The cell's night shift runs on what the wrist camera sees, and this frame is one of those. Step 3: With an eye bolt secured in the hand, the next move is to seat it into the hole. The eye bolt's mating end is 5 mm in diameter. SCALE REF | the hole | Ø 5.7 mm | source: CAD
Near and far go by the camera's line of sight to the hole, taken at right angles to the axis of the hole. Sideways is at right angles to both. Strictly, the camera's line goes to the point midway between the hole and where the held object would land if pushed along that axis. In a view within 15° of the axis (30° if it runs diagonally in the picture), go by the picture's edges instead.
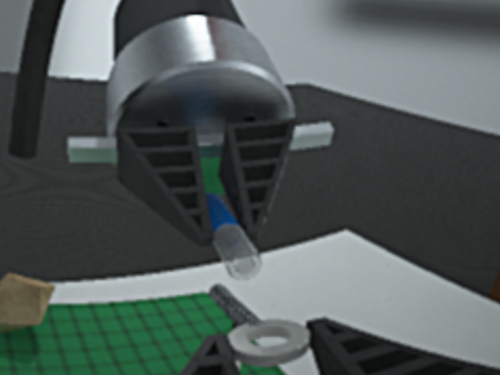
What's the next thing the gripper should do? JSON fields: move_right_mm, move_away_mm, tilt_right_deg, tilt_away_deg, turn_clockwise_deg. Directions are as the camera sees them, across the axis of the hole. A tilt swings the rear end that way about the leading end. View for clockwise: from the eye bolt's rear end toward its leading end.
{"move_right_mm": 10.1, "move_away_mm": -3.2, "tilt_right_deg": -10, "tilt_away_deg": 5, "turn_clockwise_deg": 0}
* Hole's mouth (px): (245,266)
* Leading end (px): (216,290)
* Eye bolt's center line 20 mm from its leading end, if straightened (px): (233,328)
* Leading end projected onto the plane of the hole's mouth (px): (216,289)
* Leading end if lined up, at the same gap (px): (245,267)
